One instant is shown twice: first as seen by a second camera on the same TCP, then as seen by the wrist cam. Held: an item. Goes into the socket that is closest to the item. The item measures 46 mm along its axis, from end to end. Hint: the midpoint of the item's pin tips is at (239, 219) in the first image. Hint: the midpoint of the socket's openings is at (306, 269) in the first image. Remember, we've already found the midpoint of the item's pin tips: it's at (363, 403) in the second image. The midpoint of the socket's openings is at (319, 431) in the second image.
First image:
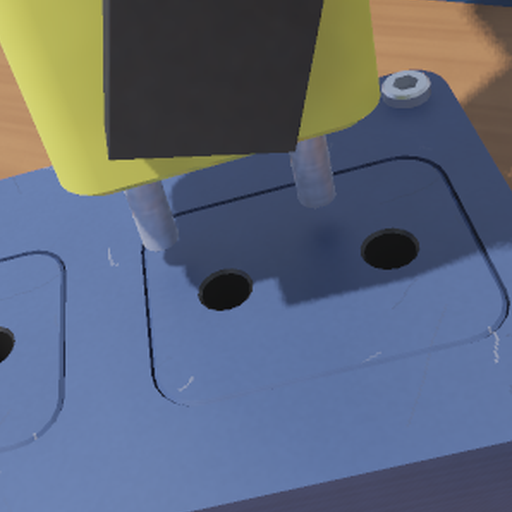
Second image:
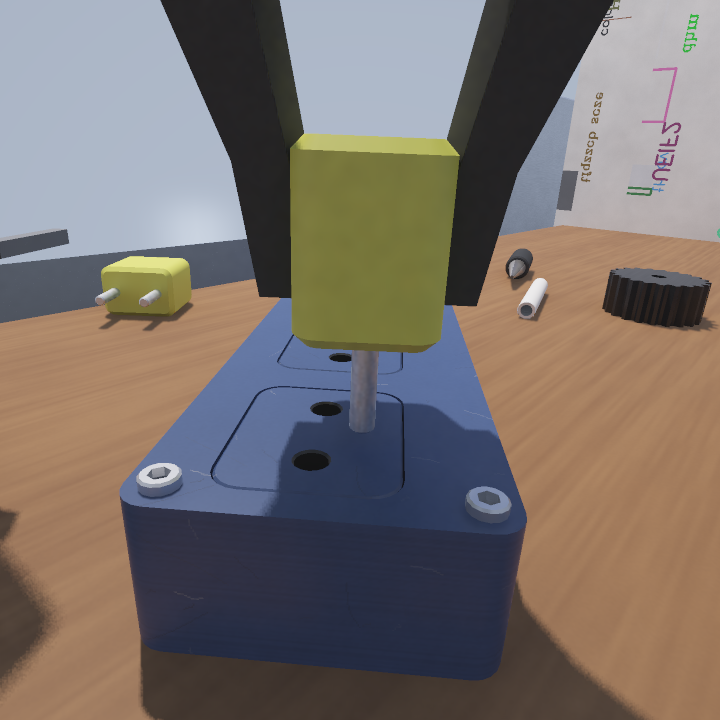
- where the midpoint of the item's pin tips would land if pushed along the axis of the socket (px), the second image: (362, 419)
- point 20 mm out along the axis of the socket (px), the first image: (273, 131)
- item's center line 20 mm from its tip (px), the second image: (367, 301)
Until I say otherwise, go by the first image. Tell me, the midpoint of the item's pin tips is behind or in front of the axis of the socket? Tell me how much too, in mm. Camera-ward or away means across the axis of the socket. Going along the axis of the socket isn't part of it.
7.4 mm behind
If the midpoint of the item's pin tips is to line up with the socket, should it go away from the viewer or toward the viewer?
toward
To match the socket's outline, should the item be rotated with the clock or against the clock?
with
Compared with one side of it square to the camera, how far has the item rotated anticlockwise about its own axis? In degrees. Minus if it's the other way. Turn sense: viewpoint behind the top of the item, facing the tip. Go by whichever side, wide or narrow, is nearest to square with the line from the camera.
1
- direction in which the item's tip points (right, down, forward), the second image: [-0.04, 0.93, 0.38]
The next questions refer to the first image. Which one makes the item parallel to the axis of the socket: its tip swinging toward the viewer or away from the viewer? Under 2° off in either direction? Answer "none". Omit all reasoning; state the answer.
none
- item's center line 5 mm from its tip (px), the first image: (230, 188)
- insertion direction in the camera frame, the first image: [0.27, 0.73, 0.63]
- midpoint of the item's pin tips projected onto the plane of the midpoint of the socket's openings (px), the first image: (244, 239)
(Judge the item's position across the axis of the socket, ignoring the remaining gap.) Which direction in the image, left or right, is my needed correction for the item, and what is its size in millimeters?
Right, 6.0 mm
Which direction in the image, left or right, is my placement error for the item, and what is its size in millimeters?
Left, 6.0 mm
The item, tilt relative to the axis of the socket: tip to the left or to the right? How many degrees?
1° left
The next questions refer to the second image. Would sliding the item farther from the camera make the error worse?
Yes
